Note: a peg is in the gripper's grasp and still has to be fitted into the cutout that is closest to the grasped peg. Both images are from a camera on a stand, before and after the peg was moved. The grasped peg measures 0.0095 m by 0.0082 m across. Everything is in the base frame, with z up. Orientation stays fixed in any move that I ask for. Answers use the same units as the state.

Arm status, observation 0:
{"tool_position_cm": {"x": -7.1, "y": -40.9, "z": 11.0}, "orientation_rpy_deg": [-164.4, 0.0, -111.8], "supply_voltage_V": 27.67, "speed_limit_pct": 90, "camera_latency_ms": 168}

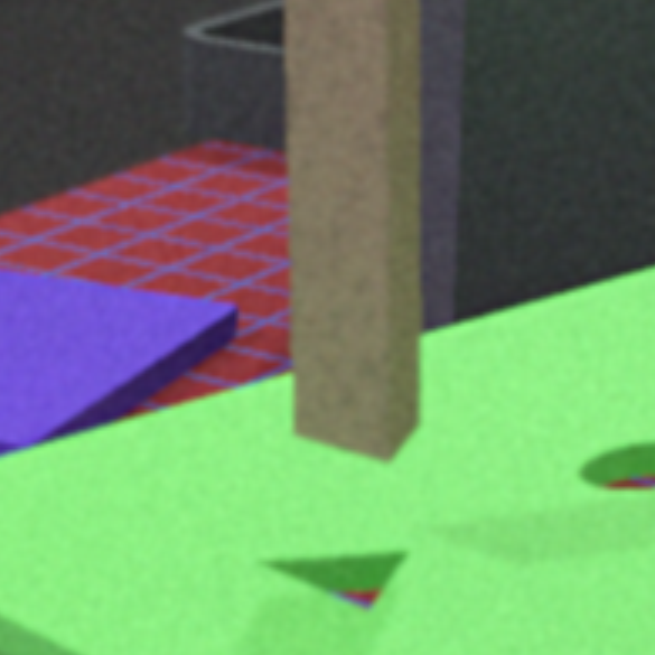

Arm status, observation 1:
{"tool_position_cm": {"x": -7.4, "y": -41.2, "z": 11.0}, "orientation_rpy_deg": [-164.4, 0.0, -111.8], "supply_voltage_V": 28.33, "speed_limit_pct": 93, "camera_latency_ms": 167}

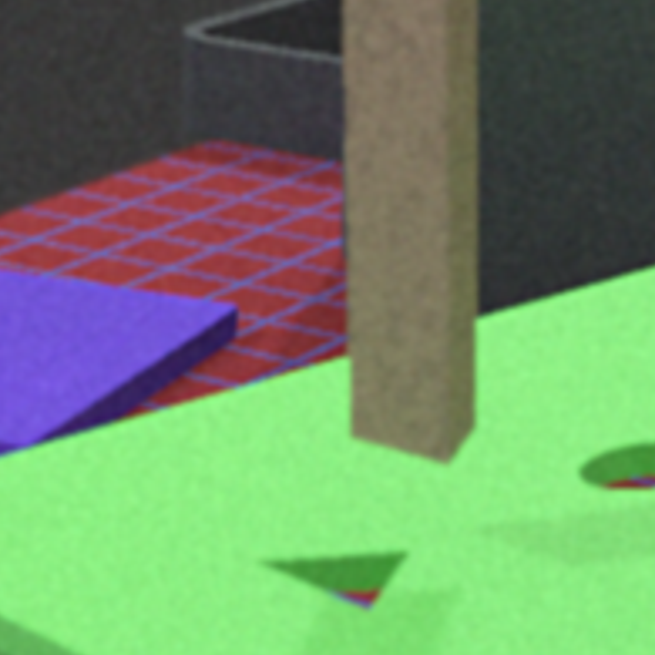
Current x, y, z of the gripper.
{"x": -7.4, "y": -41.2, "z": 11.0}
